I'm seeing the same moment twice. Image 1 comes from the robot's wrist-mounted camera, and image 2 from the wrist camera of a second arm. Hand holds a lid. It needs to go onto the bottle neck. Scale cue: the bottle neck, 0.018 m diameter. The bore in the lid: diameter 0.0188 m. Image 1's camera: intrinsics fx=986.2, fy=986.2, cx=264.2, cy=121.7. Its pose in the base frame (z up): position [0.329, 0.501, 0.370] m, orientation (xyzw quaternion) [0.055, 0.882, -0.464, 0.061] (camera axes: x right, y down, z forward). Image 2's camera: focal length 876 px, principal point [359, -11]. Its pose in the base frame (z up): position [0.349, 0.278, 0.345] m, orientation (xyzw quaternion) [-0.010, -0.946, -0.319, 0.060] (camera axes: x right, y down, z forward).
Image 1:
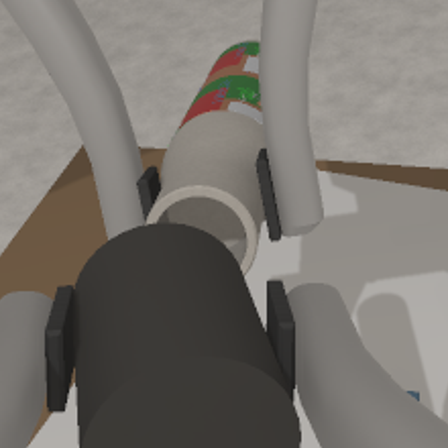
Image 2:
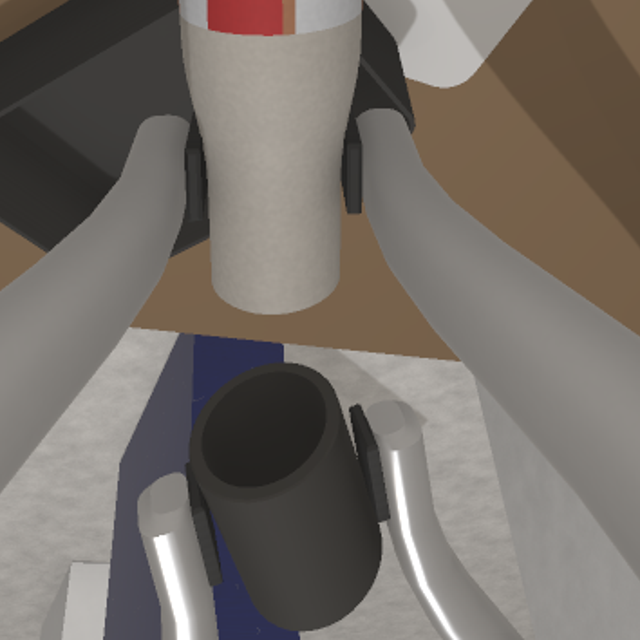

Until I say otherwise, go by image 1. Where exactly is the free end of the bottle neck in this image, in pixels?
[200, 241]
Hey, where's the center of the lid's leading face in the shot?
[159, 300]
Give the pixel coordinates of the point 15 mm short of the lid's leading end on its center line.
[173, 364]
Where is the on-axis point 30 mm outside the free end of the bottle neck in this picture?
[171, 326]
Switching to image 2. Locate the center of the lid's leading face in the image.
[263, 425]
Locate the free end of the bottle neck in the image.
[276, 275]
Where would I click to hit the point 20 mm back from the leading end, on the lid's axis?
[296, 510]
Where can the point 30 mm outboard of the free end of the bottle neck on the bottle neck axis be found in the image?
[279, 449]
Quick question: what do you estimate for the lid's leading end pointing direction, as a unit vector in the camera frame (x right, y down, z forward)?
[-0.21, -0.88, -0.43]
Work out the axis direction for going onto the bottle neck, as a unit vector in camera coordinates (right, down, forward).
[0.01, -0.96, -0.28]
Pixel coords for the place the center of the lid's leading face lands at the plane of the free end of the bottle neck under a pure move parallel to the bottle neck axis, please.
[260, 282]
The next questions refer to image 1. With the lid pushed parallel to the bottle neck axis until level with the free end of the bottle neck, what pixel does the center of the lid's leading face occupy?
[184, 235]
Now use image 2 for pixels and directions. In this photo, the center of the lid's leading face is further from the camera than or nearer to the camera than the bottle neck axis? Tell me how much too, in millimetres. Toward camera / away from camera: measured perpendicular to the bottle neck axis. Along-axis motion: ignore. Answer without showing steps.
1 mm nearer
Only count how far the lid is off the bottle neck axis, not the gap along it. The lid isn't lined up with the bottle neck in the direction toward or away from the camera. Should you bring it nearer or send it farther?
Farther
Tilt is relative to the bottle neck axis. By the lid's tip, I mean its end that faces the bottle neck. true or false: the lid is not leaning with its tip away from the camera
true
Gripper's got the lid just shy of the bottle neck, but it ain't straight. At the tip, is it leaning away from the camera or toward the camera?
Toward
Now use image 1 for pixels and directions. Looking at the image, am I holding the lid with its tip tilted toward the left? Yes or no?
Yes
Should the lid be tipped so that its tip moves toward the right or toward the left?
Its tip should move toward the right.
